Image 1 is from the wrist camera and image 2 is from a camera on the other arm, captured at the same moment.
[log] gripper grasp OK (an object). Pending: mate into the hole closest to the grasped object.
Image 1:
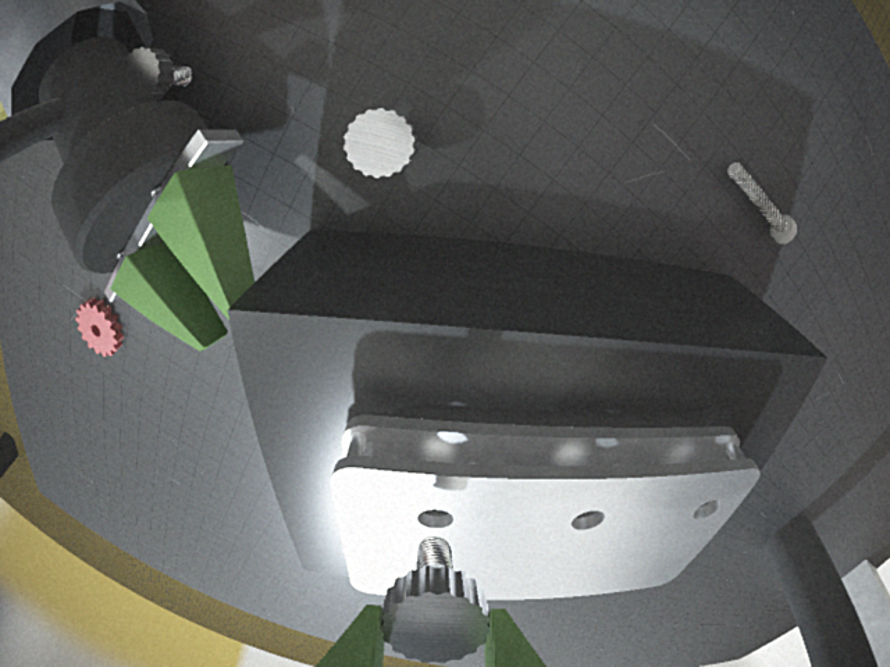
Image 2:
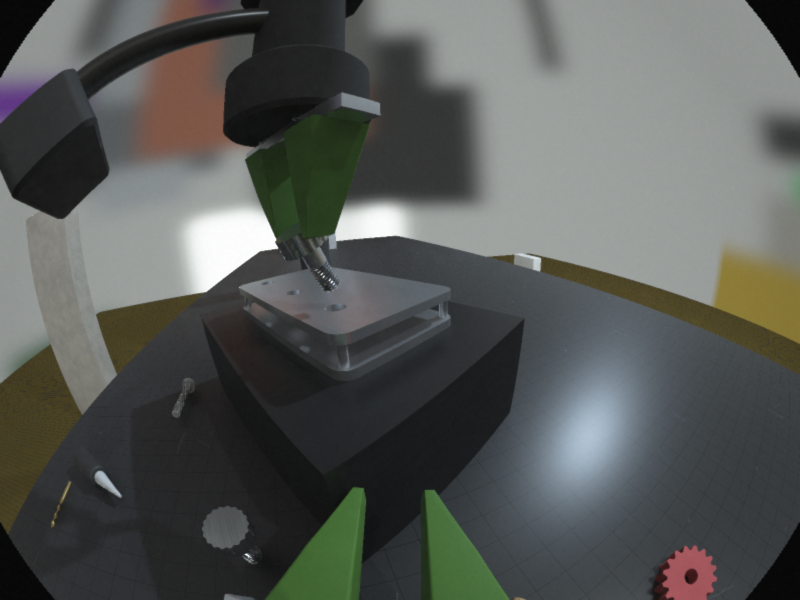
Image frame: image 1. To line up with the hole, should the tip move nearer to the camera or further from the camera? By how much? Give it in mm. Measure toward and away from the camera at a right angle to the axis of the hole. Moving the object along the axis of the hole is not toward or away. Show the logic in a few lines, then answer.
Image 1: tip at [434, 548], hole at [435, 519]
Image 2: tip at [331, 286], hole at [335, 307]
Let g be the gap along the axis, d the offset away from image 1's camera, and s the offset to the right in image 1
s ≈ 0.0 mm
In image 1 it looks 8.8 mm out along the axis: 0.83 g + 0.56 d = 8.8
In image 2 it looks -0.8 mm across the axis (right is positive): 0.82 d - 0.57 s = -0.8
Solving: g = 11.3 mm, d = -1.0 mm
So: further, 1.0 mm
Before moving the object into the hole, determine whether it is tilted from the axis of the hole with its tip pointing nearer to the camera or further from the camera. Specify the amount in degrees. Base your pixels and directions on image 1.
further, 26°
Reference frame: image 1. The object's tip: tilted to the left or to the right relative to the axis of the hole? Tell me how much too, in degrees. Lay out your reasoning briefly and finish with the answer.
Tip at [434, 548]
30 mm back along its center line: [435, 618]
If it were straight, that would be at [430, 645]
The difference has a component of 3.8 px to the right
At about 4.27 px/mm, that's 3.8 / 4.27 = 0.9 mm
Its tail end leans asin(0.9 / 30) = 2° that way, so its tip points to the left
So: left, 2°
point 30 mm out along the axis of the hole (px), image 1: [431, 608]
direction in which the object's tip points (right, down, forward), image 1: [-0.03, -0.07, 1.00]
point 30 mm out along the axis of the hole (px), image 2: [329, 248]
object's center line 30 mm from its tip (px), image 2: [301, 236]
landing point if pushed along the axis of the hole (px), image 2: [334, 308]
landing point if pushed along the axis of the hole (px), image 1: [435, 517]
